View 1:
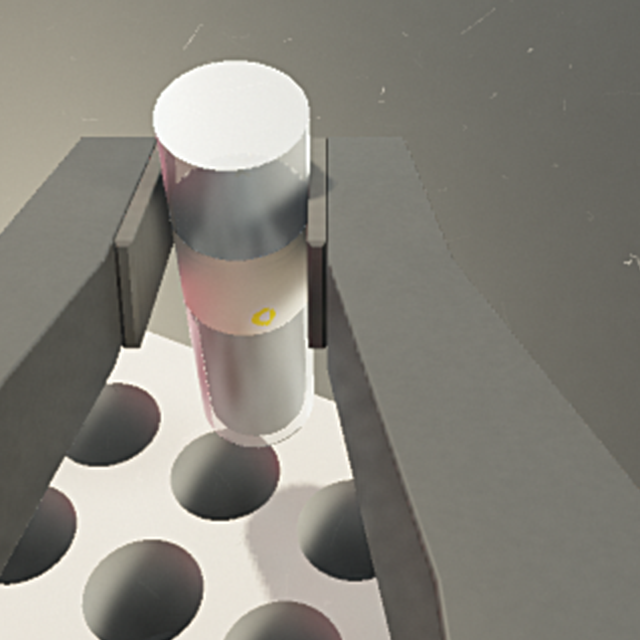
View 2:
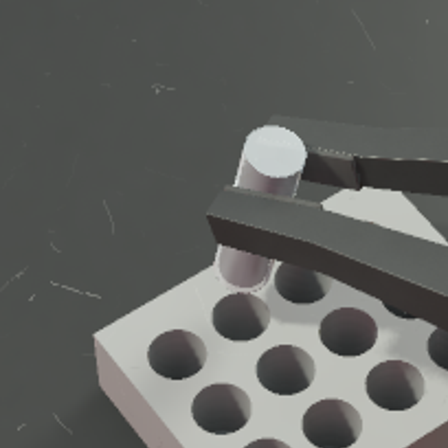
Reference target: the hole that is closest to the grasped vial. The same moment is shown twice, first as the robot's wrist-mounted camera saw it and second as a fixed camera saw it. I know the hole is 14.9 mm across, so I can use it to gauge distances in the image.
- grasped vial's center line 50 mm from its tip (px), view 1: (232, 126)
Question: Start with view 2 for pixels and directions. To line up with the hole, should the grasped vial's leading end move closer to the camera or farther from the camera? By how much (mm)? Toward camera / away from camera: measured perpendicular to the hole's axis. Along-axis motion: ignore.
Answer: closer, 5.7 mm
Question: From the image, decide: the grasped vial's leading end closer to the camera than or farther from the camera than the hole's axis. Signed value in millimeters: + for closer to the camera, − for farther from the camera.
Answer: -5.7
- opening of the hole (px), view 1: (225, 473)
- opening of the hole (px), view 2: (240, 316)
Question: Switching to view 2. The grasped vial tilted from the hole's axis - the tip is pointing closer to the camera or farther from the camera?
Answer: farther
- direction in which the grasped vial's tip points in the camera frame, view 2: [-0.17, 0.50, 0.85]
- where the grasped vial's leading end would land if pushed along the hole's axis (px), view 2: (242, 298)
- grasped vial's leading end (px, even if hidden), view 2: (241, 270)
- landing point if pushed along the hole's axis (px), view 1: (265, 458)
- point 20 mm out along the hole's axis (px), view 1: (209, 375)
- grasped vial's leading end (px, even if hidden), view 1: (258, 400)
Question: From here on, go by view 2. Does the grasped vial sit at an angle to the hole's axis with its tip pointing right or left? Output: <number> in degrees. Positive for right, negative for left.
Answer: -9
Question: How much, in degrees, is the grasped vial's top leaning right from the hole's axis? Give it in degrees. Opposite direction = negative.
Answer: 9
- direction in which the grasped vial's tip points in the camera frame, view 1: [0.00, 0.66, 0.76]
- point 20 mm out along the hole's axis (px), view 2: (240, 271)
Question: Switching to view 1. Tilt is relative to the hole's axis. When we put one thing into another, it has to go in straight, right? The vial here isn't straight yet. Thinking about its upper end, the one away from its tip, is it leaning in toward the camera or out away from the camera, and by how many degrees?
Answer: In toward the camera, 9 degrees.
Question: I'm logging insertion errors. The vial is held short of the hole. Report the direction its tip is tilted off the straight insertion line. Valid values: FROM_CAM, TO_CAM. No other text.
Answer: FROM_CAM
